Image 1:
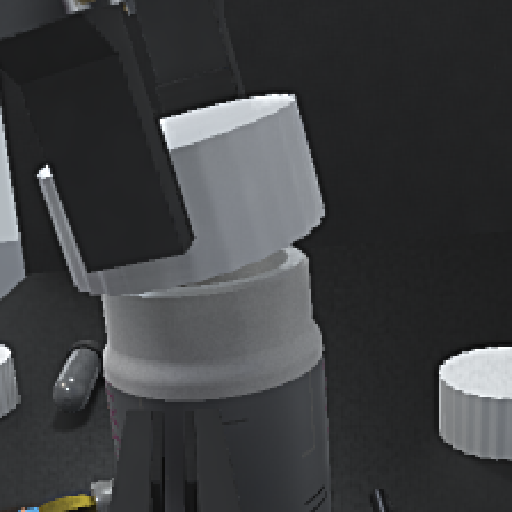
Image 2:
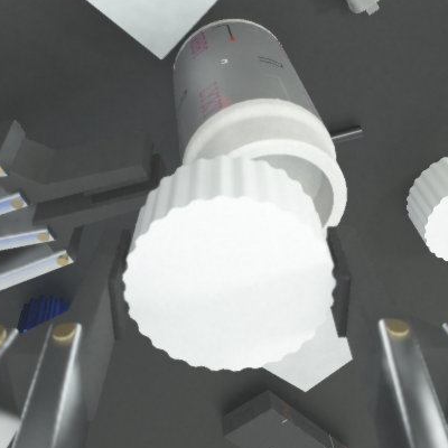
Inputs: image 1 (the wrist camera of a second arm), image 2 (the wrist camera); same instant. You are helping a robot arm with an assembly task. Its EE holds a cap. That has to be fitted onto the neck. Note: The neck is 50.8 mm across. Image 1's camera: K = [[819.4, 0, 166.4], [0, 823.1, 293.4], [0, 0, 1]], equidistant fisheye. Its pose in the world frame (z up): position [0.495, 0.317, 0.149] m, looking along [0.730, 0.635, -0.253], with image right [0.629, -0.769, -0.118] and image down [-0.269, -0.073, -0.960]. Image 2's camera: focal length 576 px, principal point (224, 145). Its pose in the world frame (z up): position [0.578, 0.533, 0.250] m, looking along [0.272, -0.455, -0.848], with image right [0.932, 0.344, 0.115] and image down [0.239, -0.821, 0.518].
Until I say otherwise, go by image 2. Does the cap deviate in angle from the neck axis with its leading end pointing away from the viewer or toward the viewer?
away
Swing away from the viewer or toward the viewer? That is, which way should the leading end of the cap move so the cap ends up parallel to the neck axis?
toward
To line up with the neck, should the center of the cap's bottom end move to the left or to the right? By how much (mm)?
right, 15.5 mm
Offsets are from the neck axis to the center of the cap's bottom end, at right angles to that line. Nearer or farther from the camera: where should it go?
nearer
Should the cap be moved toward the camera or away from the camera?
toward the camera
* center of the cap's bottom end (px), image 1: (198, 241)
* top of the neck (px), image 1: (202, 263)
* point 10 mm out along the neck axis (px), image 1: (198, 223)
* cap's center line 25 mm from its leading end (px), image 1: (165, 133)
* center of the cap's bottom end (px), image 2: (228, 239)
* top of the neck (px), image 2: (271, 208)
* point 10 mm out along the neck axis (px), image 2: (276, 228)
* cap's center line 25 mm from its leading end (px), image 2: (229, 289)
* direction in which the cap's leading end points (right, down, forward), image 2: [0.00, -0.39, 0.92]
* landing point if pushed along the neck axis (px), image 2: (225, 222)
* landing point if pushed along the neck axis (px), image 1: (202, 279)
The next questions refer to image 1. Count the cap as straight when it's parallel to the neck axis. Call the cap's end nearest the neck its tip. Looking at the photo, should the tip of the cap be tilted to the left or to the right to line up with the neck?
To the left.
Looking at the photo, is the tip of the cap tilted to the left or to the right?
To the right.
